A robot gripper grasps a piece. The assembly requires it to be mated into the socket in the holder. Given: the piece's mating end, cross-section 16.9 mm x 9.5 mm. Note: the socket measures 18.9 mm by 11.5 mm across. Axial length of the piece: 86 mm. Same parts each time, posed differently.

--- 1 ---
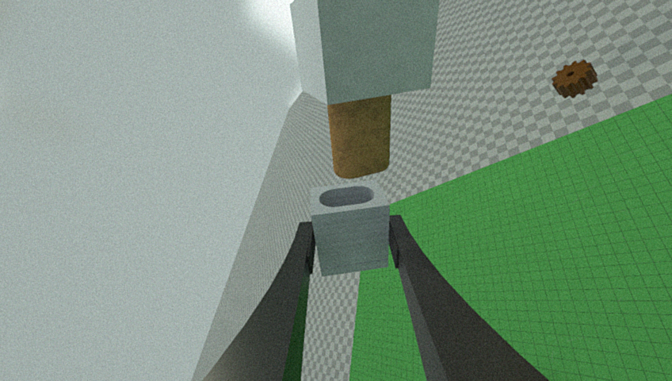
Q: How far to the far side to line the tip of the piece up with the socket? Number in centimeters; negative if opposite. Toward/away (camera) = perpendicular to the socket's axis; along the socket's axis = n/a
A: +0.5
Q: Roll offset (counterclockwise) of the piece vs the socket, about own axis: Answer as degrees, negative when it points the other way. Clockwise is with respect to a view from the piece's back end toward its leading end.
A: +13
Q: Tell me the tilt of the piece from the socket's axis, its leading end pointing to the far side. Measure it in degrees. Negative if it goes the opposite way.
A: 0
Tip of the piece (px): (361, 168)
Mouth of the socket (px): (346, 195)

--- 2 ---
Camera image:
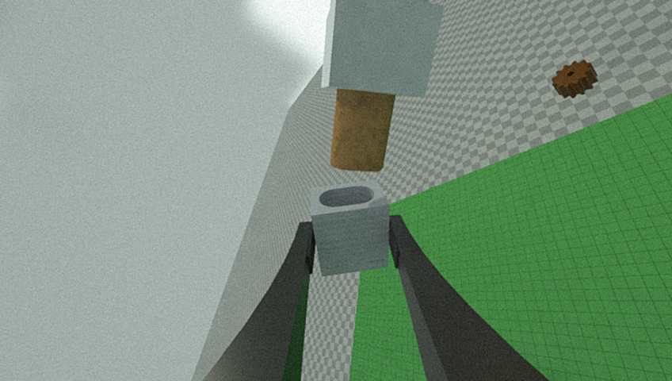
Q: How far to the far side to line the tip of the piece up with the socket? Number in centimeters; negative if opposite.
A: 0.0
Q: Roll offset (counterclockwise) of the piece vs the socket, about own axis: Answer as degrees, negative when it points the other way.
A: +2
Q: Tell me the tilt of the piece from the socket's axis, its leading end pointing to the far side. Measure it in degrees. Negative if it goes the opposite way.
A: -10
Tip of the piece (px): (356, 167)
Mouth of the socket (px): (346, 195)

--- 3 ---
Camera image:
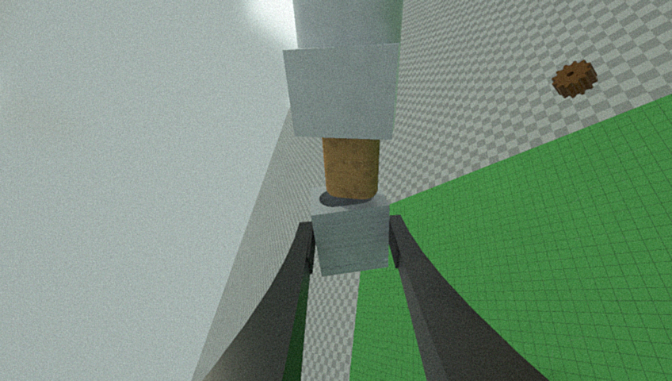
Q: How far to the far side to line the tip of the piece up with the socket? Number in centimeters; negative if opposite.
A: +0.1
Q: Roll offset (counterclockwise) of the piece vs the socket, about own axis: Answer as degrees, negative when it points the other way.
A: -20
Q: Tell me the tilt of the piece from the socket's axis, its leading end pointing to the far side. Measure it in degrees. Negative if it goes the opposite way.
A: +1
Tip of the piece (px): (351, 190)
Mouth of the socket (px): (346, 195)

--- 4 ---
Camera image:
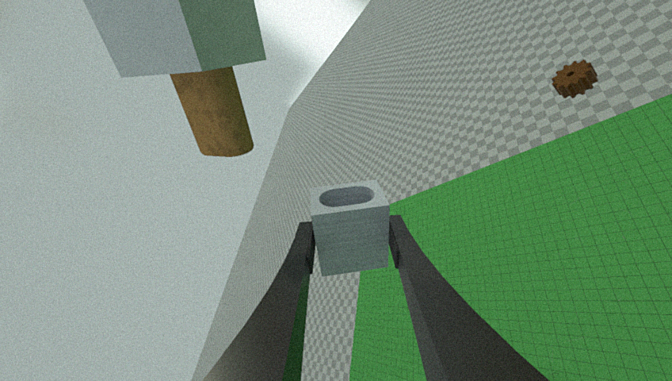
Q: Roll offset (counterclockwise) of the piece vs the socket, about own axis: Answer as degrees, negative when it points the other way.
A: -25
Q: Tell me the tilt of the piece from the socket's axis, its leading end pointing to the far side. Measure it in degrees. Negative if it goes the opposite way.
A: +1
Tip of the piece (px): (227, 150)
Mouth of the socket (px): (346, 195)
